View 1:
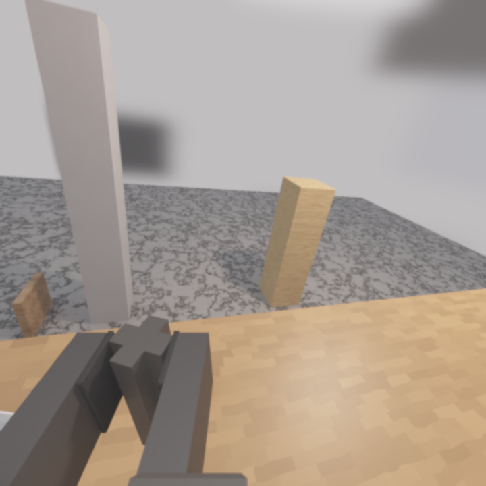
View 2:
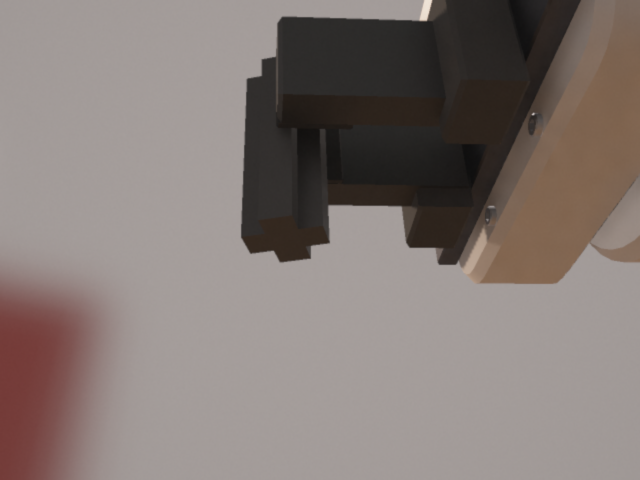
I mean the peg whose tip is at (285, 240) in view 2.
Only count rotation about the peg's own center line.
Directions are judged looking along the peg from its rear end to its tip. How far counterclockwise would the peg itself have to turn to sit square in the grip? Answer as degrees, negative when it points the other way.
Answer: 16
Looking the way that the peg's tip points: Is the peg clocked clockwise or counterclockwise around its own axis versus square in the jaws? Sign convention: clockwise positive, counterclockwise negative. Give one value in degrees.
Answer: 16
